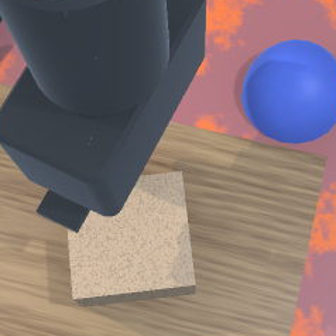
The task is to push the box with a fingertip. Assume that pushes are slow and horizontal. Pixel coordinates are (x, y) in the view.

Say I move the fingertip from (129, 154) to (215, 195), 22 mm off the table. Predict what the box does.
It slides, and turns clockwise by about 25° (seen from above).
